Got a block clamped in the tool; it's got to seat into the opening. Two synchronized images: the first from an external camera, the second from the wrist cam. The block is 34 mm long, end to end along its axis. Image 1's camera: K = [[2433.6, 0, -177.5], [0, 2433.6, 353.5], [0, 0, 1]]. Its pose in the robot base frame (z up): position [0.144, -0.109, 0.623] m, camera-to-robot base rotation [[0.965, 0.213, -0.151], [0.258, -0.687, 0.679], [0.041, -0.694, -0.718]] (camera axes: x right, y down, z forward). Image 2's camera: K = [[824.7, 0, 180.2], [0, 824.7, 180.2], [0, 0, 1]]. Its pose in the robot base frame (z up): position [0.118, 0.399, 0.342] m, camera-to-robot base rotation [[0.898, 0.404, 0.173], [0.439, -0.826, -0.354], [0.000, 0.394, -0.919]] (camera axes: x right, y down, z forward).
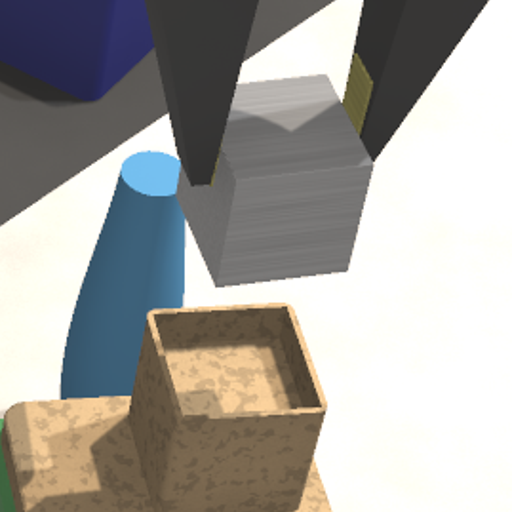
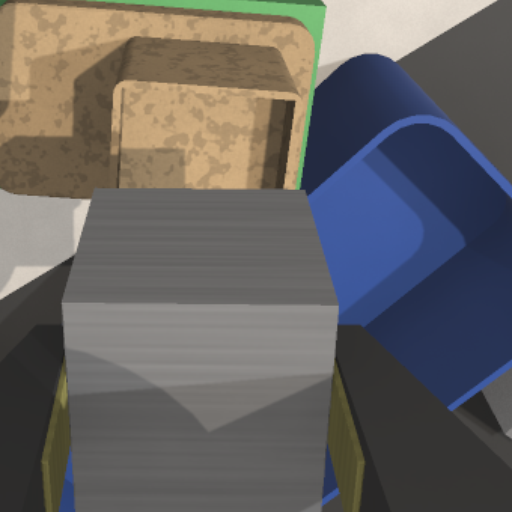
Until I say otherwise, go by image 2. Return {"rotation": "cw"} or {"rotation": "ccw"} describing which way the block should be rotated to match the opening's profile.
{"rotation": "cw"}
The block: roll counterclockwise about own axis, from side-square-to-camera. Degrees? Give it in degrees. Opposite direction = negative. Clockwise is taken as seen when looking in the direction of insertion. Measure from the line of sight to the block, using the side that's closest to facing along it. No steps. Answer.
-1
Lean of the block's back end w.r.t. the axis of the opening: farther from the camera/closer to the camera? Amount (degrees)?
0°
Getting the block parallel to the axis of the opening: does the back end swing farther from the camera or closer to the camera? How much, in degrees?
0°
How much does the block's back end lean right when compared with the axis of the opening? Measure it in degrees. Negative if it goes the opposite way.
-1
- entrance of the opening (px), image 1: (236, 359)
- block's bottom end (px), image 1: (260, 233)
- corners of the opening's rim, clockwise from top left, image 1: (152, 313), (286, 306), (322, 407), (182, 415)
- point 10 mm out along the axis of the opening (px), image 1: (242, 332)
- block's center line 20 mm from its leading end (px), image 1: (273, 171)
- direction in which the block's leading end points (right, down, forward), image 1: [-0.02, 0.69, 0.72]
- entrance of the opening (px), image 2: (201, 174)
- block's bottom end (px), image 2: (198, 279)
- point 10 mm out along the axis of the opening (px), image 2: (202, 193)
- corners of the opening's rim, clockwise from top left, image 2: (121, 87), (295, 100), (274, 254), (113, 243)
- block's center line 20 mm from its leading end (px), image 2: (198, 350)
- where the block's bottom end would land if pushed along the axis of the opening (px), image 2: (194, 174)
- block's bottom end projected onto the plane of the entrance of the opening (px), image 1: (230, 360)
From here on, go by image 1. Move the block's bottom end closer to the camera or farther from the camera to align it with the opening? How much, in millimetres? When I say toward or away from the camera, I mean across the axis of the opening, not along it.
0.8 mm farther
